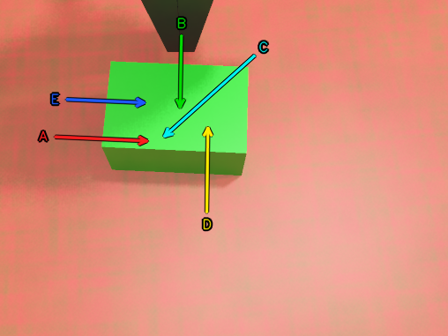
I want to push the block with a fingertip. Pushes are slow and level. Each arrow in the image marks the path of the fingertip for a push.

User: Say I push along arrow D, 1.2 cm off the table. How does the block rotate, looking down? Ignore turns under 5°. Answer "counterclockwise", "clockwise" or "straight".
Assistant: counterclockwise

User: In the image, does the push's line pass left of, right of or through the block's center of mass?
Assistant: Right of it

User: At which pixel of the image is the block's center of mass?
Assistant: [178, 120]

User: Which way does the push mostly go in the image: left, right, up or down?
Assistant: up

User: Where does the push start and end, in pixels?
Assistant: From [206, 211] to [207, 128]
